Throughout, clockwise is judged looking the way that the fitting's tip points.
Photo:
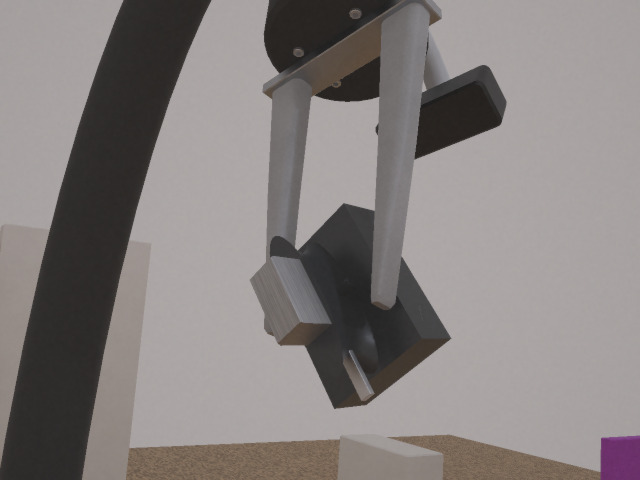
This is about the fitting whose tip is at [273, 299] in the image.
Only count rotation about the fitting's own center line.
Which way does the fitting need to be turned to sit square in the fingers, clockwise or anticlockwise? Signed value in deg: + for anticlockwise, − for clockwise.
23
